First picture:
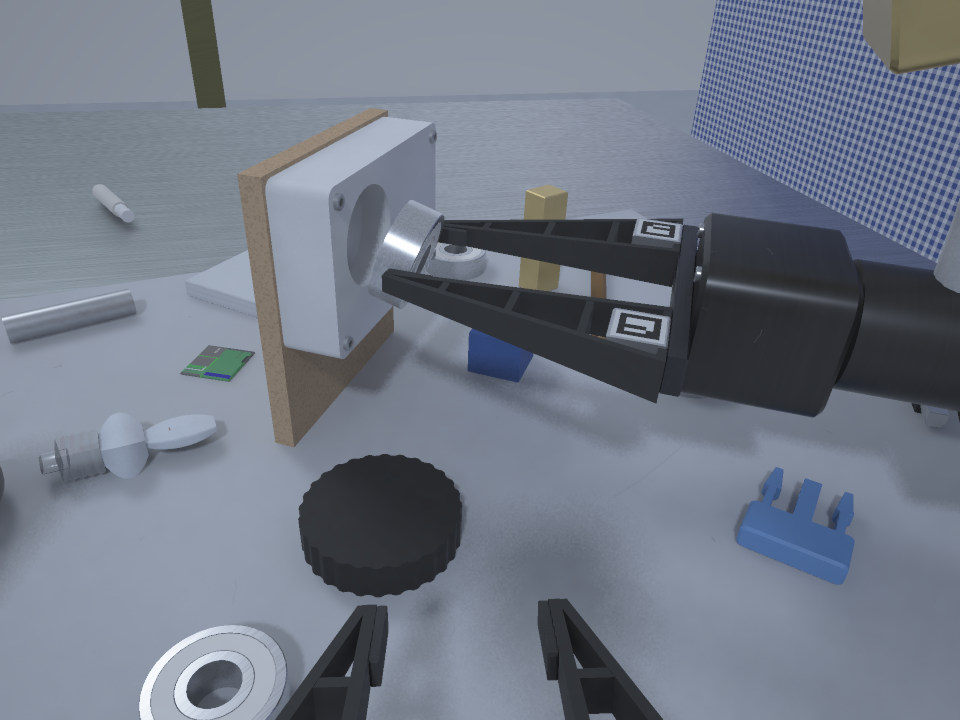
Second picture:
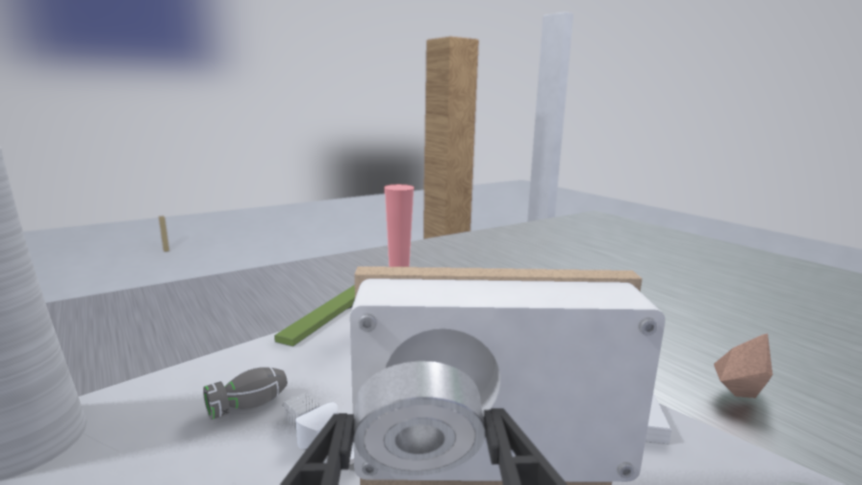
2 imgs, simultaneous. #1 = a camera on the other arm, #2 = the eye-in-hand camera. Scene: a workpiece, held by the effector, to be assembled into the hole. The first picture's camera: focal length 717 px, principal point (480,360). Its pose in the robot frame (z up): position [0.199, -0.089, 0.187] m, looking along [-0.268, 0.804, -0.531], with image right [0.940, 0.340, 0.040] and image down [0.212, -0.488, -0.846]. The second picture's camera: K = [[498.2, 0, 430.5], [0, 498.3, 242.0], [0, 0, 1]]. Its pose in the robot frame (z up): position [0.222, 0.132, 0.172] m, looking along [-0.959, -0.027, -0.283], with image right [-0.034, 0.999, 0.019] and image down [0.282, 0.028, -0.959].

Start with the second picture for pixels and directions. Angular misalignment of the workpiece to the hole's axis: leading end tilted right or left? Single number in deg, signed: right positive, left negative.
-2.7
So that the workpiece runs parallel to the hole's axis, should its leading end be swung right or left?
Right
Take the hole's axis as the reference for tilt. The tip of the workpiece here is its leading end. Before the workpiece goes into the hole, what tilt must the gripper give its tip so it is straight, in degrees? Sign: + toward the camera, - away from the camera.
-18.9°
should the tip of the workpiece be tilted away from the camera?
yes
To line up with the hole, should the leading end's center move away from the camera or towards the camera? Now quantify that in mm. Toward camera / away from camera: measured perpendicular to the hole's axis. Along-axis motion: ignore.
Away, 0.4 mm
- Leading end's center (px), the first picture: (391,248)
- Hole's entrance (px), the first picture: (369,235)
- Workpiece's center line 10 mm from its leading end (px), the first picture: (417,259)
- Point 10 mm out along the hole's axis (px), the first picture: (394,240)
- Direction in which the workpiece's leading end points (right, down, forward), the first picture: [-0.91, -0.43, 0.00]
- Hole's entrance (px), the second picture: (441,381)
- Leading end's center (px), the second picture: (418,403)
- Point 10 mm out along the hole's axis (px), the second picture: (442,400)
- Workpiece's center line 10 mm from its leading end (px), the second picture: (419,433)
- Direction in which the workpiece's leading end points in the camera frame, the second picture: [-0.06, -0.58, 0.81]
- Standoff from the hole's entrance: 12.0 mm
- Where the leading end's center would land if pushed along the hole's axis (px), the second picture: (418,381)
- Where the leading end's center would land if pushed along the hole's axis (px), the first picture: (361,242)
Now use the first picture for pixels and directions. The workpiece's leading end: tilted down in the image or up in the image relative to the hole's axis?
Up
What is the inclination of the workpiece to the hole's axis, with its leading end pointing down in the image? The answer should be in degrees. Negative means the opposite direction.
-15.6
